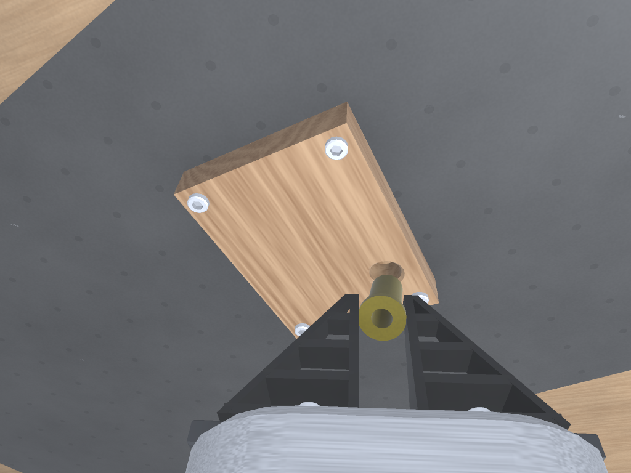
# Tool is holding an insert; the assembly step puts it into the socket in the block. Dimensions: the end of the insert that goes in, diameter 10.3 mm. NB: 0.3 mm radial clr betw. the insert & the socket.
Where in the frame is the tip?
(386, 289)
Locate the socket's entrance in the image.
(385, 274)
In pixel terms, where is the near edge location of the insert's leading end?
(386, 274)
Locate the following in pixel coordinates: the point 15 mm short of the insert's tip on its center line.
(383, 306)
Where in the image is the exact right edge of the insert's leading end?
(402, 289)
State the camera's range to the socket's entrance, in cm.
17.0 cm
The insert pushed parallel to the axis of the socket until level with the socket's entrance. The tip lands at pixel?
(386, 274)
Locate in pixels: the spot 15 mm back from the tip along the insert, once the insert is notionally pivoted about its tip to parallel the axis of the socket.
(389, 325)
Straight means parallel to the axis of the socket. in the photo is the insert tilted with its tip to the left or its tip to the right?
right
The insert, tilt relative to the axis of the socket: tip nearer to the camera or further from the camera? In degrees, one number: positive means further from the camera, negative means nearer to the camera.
28
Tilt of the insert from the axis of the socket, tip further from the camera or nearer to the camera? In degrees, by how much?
28 degrees further
